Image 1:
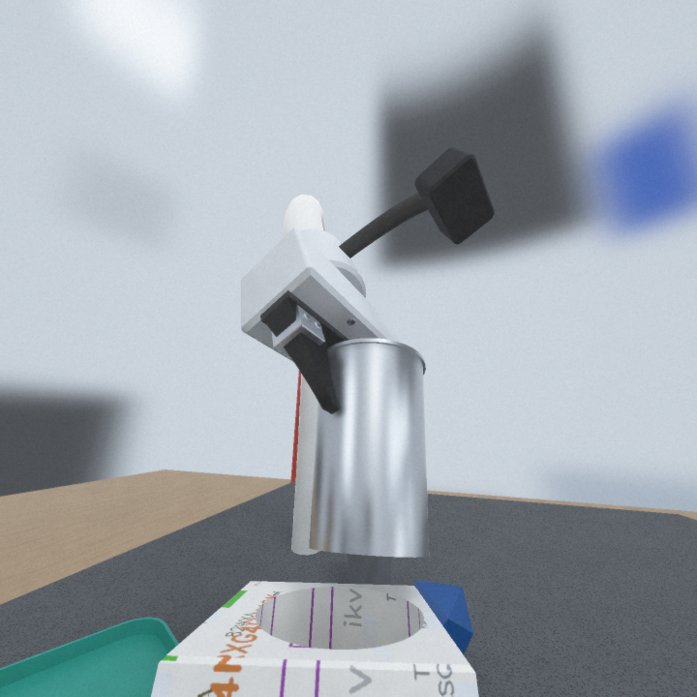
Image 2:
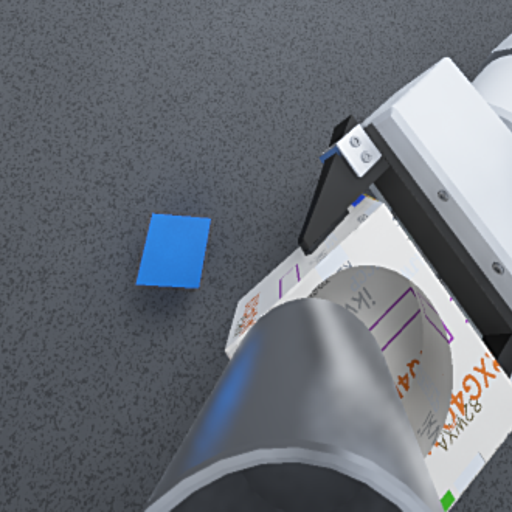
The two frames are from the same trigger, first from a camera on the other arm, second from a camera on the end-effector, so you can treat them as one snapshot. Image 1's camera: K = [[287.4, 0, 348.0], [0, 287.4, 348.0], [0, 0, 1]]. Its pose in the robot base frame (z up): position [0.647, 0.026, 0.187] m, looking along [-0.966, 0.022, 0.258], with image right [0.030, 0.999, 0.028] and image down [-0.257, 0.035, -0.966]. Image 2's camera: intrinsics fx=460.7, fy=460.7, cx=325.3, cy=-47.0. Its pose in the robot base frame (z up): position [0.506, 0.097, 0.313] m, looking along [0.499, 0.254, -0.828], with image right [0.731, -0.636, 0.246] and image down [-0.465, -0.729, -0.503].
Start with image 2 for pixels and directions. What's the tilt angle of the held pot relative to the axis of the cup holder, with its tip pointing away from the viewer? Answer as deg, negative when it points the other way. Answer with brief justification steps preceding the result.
Tip at (308, 400)
30 mm back along its center line: (303, 469)
If it were straight, that would be at (315, 463)
The difference has a component of 0.2 px away from the viewer
At about 5.69 px/mm, that's 0.2 / 5.69 = 0.0 mm
Its tail end leans asin(0.0 / 30) = 0° that way
So: 0
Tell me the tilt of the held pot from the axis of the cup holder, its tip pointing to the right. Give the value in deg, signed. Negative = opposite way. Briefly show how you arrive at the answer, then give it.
Tip at (308, 400)
30 mm back along its center line: (303, 469)
If it were straight, that would be at (315, 463)
The difference has a component of 13.7 px to the left
At about 4.62 px/mm, that's 13.7 / 4.62 = 3.0 mm
Its tail end leans asin(3.0 / 30) = 6° that way, so its tip points to the right
So: 6
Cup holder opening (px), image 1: (340, 610)
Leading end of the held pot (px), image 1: (368, 551)
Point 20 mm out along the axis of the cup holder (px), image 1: (341, 540)
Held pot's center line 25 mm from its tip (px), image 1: (369, 485)
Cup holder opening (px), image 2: (368, 367)
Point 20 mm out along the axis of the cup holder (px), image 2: (381, 397)
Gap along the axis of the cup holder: 14.4 mm
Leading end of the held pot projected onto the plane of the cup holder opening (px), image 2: (305, 378)
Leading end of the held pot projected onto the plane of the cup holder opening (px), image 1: (368, 595)
